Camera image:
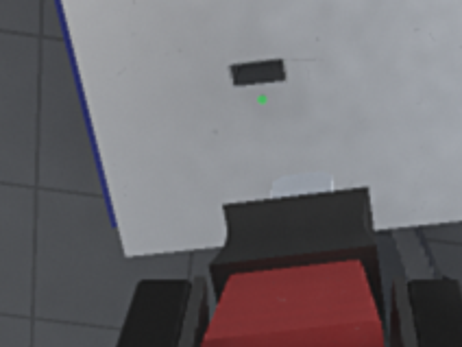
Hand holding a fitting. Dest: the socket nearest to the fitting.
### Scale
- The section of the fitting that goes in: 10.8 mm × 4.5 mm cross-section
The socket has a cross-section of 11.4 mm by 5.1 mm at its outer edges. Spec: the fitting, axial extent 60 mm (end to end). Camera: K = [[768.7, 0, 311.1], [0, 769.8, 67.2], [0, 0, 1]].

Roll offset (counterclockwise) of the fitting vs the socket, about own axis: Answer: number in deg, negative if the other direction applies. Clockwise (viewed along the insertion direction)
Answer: 1
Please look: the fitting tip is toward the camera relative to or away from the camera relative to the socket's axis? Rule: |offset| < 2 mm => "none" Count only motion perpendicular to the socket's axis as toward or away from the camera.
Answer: Away
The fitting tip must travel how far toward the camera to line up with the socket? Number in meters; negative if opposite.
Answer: 0.009
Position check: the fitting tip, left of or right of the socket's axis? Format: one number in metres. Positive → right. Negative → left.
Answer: 0.011
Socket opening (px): [258, 74]
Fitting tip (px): [303, 181]
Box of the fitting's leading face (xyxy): [281, 170, 326, 191]
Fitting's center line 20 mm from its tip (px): [302, 241]
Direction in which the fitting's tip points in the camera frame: [0.00, -0.34, 0.94]
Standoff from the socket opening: 0.028 m
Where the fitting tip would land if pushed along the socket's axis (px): [305, 117]
